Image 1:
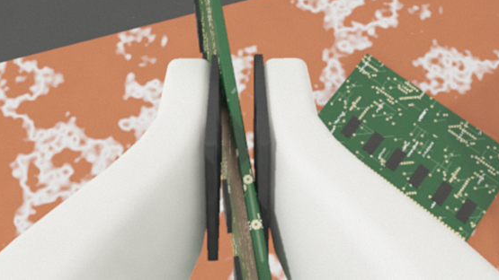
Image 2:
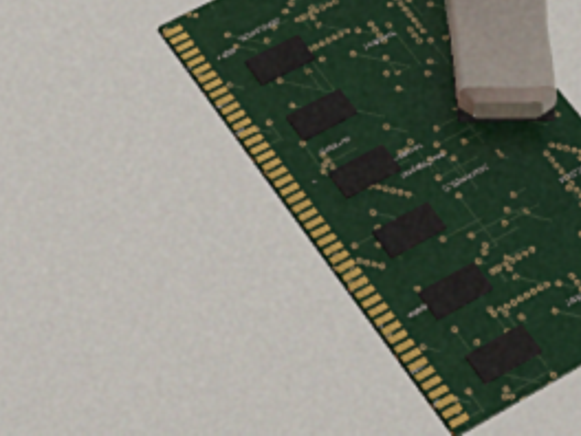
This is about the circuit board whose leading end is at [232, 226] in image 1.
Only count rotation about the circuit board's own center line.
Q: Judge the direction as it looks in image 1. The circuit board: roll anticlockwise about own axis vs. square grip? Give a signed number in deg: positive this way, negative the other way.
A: +9

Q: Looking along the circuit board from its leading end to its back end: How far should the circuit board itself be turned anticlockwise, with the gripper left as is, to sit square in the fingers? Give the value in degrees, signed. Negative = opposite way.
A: +9

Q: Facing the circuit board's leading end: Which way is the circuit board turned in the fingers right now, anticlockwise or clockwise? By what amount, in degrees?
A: 9° clockwise

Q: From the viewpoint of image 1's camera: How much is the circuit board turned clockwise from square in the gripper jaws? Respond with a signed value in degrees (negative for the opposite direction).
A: -9
